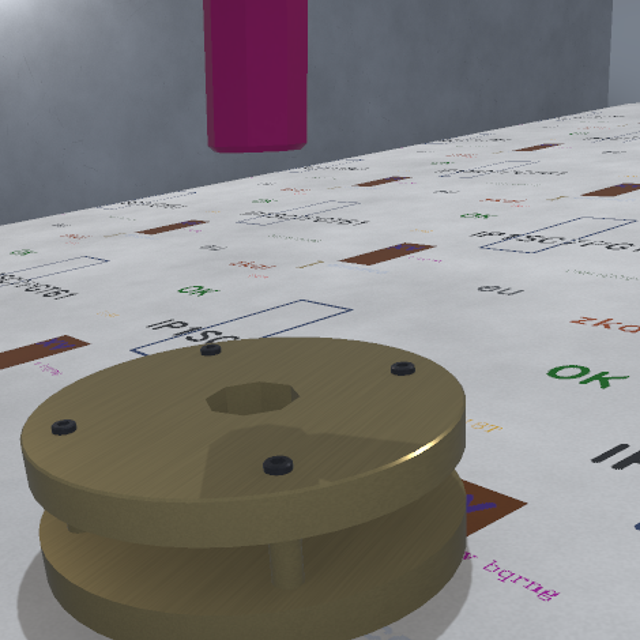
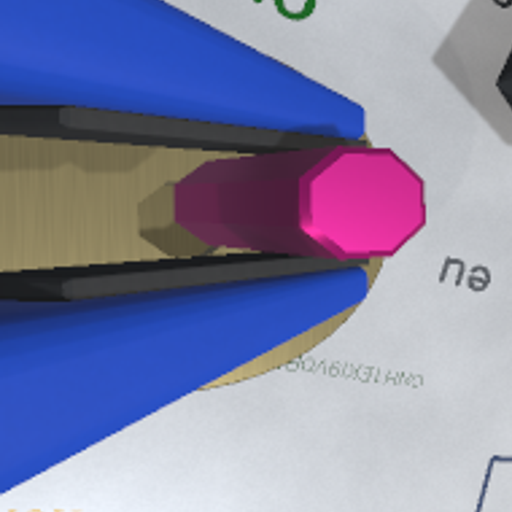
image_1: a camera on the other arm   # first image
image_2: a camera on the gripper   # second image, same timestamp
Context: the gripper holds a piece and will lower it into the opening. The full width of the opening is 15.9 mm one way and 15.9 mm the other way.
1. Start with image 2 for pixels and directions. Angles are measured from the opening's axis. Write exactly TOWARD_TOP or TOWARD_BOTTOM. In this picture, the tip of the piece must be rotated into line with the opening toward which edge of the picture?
TOWARD_BOTTOM

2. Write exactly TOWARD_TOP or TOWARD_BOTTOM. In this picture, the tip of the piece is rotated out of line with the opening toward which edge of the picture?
TOWARD_TOP

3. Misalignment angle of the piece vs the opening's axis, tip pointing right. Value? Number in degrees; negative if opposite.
2

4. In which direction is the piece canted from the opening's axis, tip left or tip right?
right

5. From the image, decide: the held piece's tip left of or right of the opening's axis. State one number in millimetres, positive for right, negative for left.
-6

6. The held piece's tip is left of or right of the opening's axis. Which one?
left
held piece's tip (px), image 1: [256, 150]
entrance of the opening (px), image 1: [252, 397]
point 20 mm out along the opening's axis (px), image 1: [241, 288]
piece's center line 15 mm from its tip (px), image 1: [255, 48]
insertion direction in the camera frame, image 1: [0.11, 0.93, 0.35]
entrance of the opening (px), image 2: [189, 219]
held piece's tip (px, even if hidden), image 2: [227, 203]
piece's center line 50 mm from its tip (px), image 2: [343, 202]
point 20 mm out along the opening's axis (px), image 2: [222, 212]
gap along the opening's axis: 42 mm
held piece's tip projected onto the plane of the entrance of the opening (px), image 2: [153, 218]
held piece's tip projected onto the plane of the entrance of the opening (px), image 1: [278, 402]
